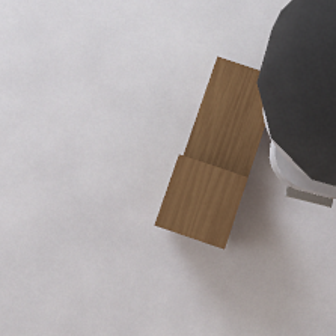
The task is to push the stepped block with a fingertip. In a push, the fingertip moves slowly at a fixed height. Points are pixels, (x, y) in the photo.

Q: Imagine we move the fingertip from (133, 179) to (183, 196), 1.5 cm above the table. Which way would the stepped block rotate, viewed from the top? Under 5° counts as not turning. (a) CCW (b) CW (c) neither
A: a
